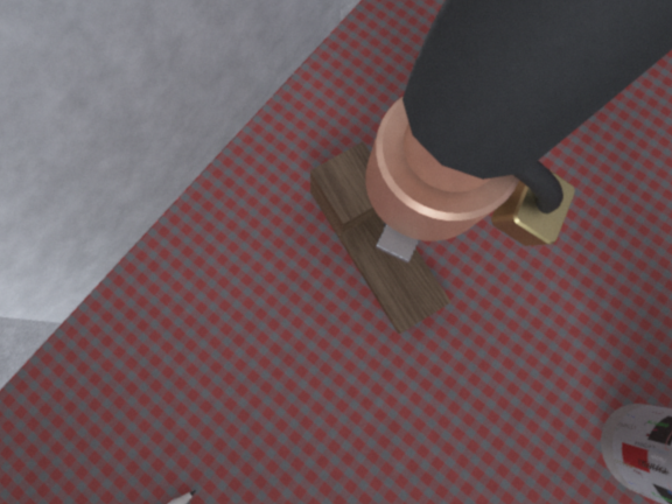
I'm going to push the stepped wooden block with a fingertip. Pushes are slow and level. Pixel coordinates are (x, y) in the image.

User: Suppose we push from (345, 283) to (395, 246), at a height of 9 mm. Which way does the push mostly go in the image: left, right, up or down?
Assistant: right

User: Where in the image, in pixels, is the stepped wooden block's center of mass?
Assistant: (364, 217)

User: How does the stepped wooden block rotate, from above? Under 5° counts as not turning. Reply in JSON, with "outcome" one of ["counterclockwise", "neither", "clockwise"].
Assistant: {"outcome": "counterclockwise"}
